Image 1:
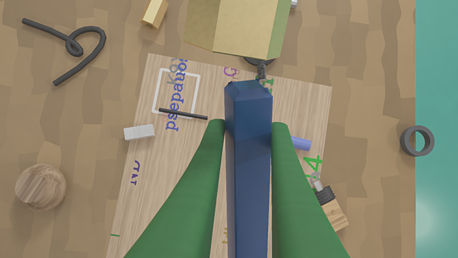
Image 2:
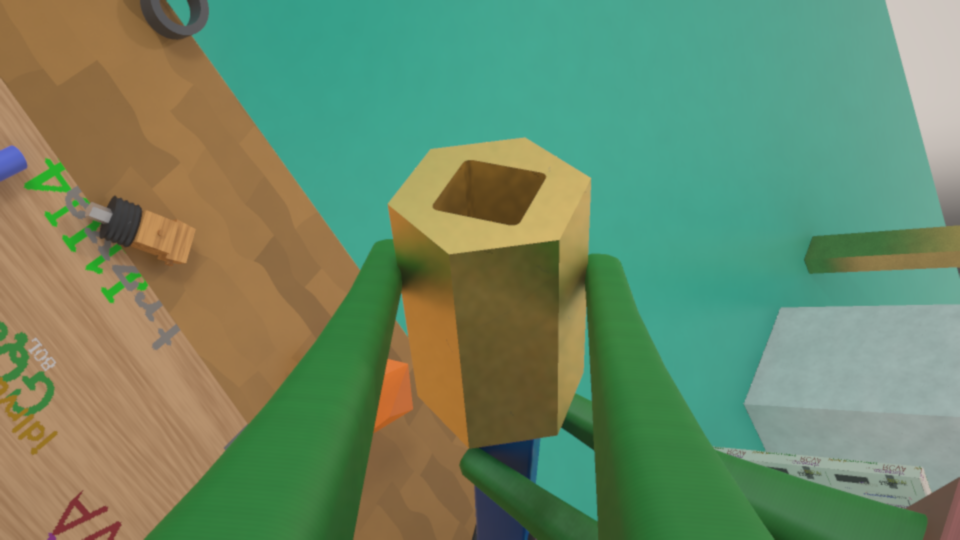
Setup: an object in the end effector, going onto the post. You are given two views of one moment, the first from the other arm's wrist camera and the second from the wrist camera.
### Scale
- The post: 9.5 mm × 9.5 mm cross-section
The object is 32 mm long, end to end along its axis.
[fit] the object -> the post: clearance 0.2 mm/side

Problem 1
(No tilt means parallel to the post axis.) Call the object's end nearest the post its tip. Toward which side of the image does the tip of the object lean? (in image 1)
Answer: Left
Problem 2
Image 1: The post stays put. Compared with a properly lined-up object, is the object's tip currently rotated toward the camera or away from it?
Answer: The tip is rotated 9° toward the camera.
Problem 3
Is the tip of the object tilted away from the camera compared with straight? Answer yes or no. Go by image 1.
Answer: no
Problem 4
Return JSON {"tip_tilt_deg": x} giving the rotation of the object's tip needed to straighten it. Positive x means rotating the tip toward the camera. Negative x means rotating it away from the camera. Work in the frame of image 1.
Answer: {"tip_tilt_deg": -9}
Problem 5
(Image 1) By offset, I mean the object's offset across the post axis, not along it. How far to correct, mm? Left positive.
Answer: -4 mm
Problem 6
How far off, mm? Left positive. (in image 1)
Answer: 4 mm
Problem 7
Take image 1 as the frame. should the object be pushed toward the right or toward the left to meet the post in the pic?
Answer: toward the right
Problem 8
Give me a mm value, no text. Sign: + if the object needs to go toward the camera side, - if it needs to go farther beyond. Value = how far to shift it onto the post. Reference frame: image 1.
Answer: -1
